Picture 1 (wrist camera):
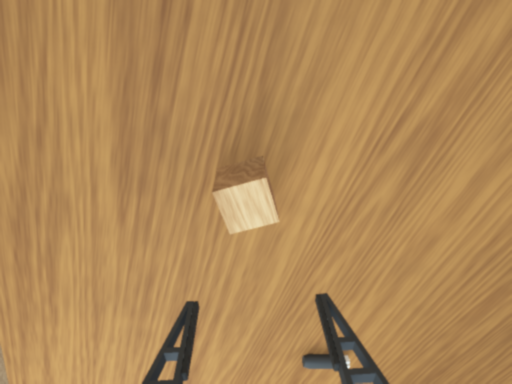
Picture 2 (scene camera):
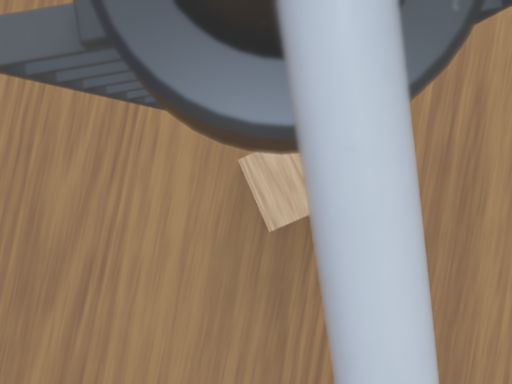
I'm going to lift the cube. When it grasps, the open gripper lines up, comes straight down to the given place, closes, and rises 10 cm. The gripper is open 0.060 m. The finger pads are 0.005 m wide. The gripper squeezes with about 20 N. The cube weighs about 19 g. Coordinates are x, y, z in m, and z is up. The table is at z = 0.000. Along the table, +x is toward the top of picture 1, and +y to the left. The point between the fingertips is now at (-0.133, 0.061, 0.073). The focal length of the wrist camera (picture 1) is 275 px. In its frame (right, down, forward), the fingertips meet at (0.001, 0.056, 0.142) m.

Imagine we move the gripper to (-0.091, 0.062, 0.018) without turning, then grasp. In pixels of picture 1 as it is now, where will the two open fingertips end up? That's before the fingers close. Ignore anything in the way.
(202, 180) and (300, 175)

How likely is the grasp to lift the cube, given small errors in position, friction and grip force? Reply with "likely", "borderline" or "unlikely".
likely

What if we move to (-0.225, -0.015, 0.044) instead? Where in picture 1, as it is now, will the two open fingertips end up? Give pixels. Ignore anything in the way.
(313, 347) and (390, 343)

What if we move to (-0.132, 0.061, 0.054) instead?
(203, 273) and (308, 267)
